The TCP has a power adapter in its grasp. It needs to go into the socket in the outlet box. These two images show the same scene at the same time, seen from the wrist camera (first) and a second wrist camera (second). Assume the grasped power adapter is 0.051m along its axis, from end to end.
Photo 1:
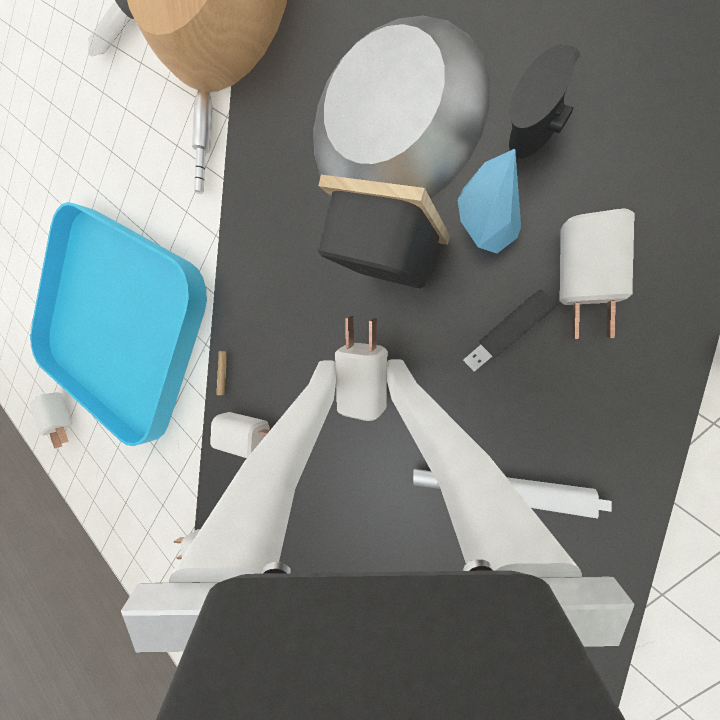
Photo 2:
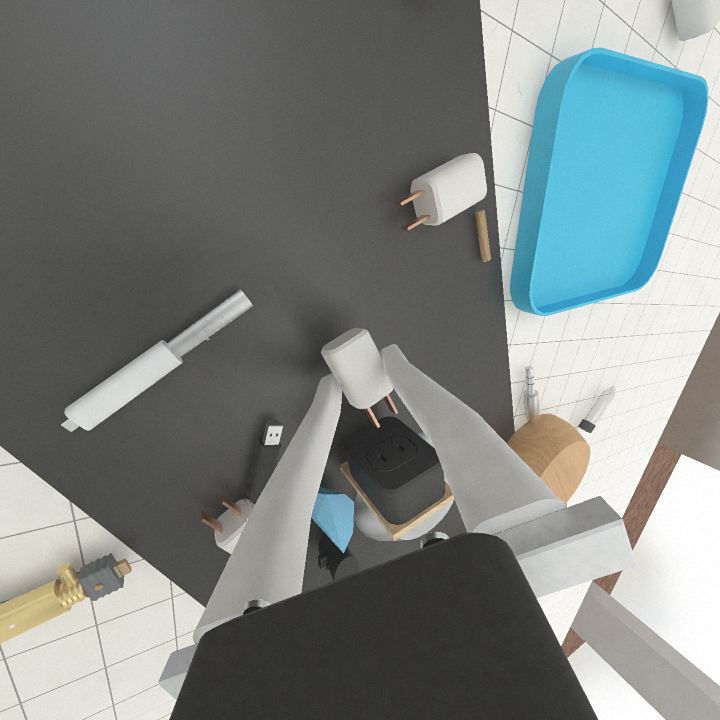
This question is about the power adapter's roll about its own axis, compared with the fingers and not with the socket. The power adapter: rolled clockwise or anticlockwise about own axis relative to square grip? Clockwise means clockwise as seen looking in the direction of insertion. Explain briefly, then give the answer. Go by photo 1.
Across its tip, its midline runs from [348, 316] to [374, 319]
Square in the fingers, that would run from [346, 318] to [375, 317]
So it's rolled about 26° anticlockwise
Answer: anticlockwise
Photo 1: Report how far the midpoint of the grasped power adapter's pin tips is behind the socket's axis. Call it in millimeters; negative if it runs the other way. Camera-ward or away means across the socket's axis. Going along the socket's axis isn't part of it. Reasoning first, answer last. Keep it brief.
Photo 1: tip at [360, 318], socket at [374, 272]
Photo 2: tip at [385, 419], socket at [391, 452]
Let g be the gap along the axis, d the offset away from photo 1's camera, and s the offset to the right in photo 1
s ≈ -0.3 mm
In photo 1 it looks 22.5 mm out along the axis: 1.0 g + 0.08 d = 22.5
In photo 2 it looks 17.9 mm out along the axis: 0.72 g + 0.69 d - 0.06 s = 17.9
Solving: g = 22.3 mm, d = 2.7 mm
Answer: 2.7
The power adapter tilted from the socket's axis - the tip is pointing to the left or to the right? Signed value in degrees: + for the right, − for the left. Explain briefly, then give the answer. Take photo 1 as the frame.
Tip at [360, 318]
50 mm back along its center line: [361, 408]
If it were straight, that would be at [335, 411]
The difference has a component of 25.3 px to the right
At about 1.88 px/mm, that's 25.3 / 1.88 = 13.5 mm
Its back end leans asin(13.5 / 50) = 16° that way, so its tip points to the left
Answer: -16
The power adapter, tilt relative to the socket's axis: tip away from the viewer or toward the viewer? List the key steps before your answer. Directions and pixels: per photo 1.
If it were straight, the power adapter would be seen about 93° from end-on
It's seen about 103° from end-on
Its back end leans 103 - 93 = 10° away from the viewer, so its tip points toward the viewer
Answer: toward
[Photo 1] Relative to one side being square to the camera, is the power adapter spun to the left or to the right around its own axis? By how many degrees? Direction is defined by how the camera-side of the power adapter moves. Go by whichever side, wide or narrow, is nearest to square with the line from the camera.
25° left
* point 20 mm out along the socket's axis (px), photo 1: [362, 313]
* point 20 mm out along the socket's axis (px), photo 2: [386, 425]
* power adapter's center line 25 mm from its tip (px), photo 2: [365, 381]
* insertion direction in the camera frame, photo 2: [0.18, 0.86, 0.47]
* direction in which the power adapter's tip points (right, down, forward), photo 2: [0.45, 0.84, 0.30]
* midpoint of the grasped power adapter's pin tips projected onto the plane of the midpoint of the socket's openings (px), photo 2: [391, 449]
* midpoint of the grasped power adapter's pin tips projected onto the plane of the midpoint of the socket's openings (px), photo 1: [373, 272]
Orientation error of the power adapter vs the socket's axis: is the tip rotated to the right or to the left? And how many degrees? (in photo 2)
16° right
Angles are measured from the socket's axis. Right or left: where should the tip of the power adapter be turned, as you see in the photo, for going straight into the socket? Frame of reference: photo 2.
left
